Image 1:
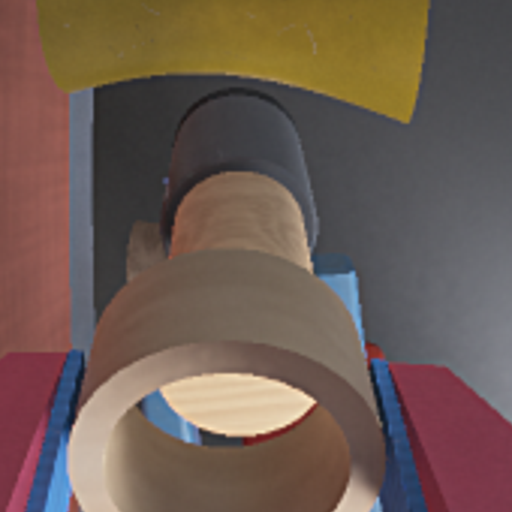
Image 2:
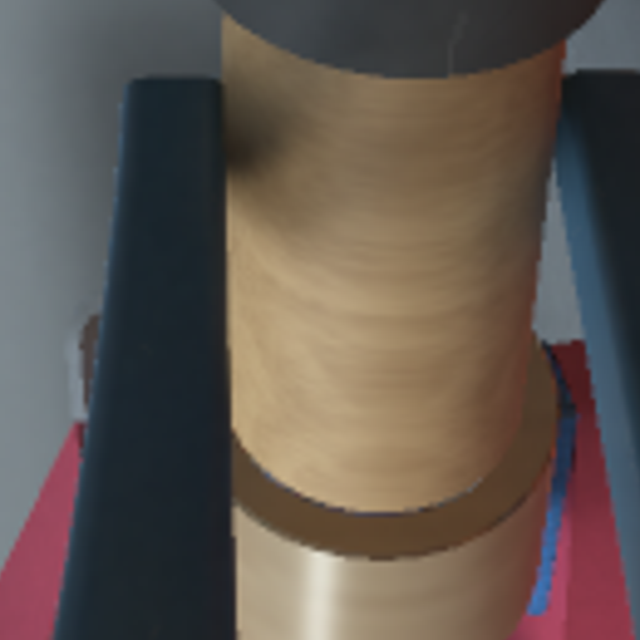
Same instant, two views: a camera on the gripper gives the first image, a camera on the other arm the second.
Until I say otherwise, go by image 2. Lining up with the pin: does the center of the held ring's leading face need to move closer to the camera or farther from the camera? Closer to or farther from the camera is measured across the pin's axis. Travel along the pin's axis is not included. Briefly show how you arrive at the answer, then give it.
Leading end at (369, 386), pin at (371, 379)
Gap along the axis ≈ 9.4 mm
Pushed straight on, it lands at (375, 295)
Its miss has a component of 83.5 px farther from the camera
Scale that way ≈ 11.8 px/mm
Offset = 83.5 / 11.8 = 7.1 mm
Answer: Closer

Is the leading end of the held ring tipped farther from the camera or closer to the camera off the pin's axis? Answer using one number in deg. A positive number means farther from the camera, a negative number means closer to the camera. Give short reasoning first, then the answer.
Leading end at (369, 386)
10 mm back along its center line: (364, 476)
If it were straight, that would be at (364, 476)
The difference has a component of 0.0 px closer to the camera
At about 11.59 px/mm, that's 0.0 / 11.59 = 0.0 mm
Its back end leans asin(0.0 / 10) = 0° that way
Answer: 0
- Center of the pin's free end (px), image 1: (242, 369)
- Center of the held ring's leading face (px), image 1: (226, 368)
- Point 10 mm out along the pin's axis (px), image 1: (243, 424)
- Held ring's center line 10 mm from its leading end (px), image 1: (226, 432)
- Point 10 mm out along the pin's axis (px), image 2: (365, 476)
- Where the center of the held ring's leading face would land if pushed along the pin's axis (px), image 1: (226, 318)

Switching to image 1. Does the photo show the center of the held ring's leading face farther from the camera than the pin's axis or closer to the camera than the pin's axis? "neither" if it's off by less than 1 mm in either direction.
Closer

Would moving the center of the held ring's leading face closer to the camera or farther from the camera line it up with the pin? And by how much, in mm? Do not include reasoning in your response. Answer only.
6.9 mm farther
